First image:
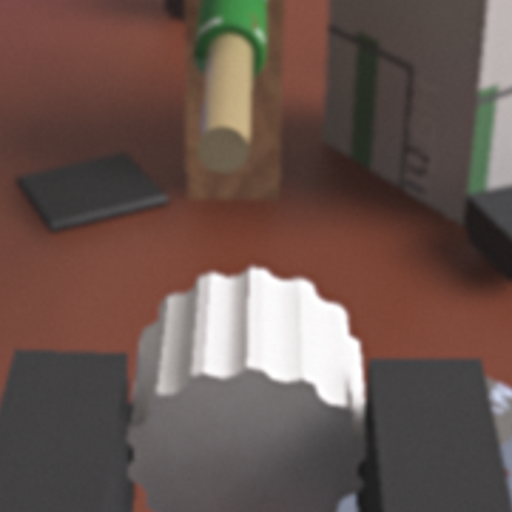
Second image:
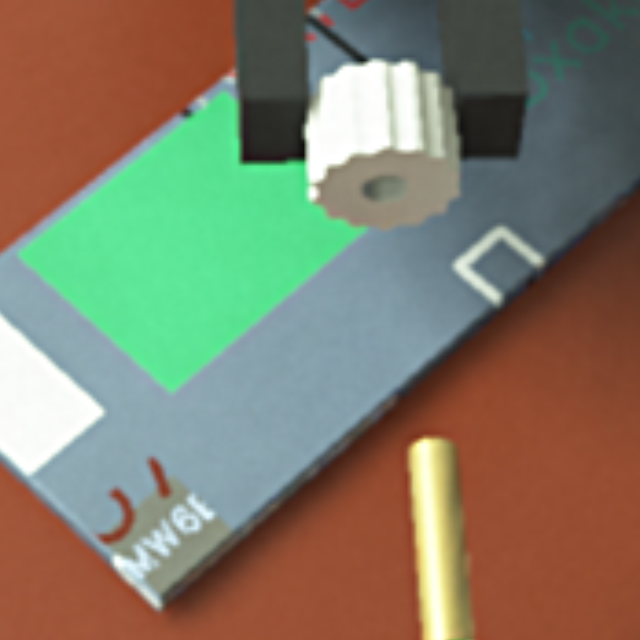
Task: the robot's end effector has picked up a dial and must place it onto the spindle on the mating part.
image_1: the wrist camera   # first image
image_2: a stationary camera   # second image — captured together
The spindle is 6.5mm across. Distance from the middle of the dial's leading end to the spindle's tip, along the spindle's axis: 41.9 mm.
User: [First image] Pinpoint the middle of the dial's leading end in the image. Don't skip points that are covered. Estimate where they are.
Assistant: [248, 360]
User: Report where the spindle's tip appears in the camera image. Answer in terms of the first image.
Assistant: [223, 149]
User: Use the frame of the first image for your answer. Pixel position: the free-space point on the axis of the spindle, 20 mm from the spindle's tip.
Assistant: [216, 235]
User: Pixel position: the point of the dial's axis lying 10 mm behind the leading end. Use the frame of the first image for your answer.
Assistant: [247, 429]
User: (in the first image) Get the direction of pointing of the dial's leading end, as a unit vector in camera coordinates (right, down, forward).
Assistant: [0.02, -0.48, 0.88]
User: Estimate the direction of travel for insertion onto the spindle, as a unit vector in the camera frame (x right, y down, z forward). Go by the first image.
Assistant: [0.03, -0.48, 0.87]
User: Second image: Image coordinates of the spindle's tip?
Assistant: [434, 451]
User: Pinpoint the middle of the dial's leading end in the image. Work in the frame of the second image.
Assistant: [385, 188]
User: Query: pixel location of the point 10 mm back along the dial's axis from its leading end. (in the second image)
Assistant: [381, 130]
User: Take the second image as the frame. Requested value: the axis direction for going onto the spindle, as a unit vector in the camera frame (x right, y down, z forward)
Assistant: [0.04, 0.82, -0.57]
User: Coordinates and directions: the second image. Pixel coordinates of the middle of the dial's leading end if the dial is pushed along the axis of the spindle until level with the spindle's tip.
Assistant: [404, 453]
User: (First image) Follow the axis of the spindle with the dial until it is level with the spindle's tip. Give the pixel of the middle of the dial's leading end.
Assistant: [253, 153]
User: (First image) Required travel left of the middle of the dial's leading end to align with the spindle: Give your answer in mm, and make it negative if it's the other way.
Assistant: 4
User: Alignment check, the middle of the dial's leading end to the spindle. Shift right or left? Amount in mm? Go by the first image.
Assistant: left, 4 mm
